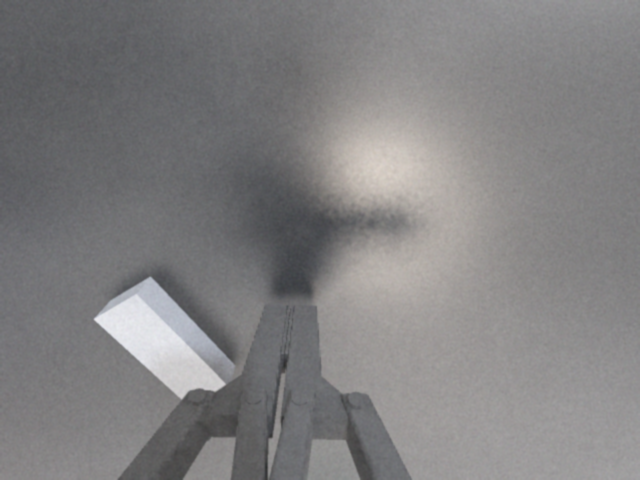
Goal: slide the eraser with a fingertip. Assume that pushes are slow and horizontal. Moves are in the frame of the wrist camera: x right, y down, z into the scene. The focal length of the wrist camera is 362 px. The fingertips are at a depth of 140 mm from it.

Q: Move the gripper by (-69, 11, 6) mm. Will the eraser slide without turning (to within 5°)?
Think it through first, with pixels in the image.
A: The push goes from (291, 314) to (120, 338).
In the image, it goes mostly left.
The center of mass is at (170, 344).
The push's line passes above the center of mass.
Pushing left, above the center of mass, turns it counterclockwise.
Answer: No
